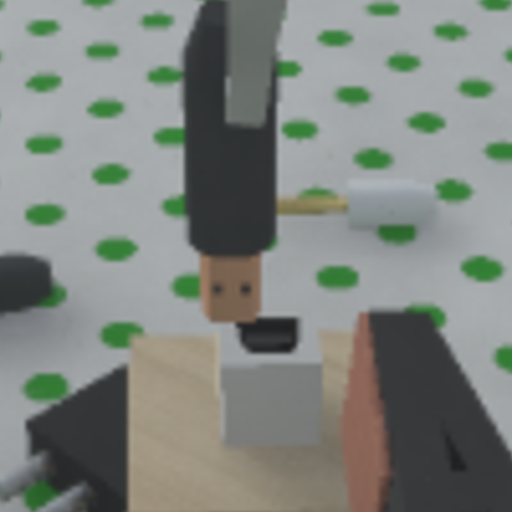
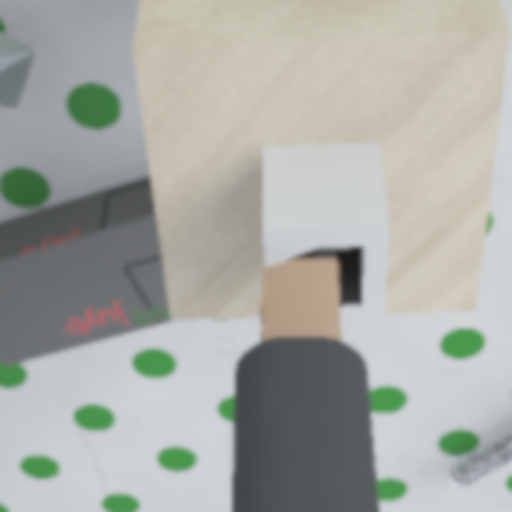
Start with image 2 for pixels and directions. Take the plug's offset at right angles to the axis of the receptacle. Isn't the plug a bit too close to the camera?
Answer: Yes
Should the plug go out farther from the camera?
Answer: Yes
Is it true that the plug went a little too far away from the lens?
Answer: No
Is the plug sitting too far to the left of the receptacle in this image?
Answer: Yes
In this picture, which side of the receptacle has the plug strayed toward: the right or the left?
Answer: It has strayed toward the left.
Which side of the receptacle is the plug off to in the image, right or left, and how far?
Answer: Left, 2.9 mm
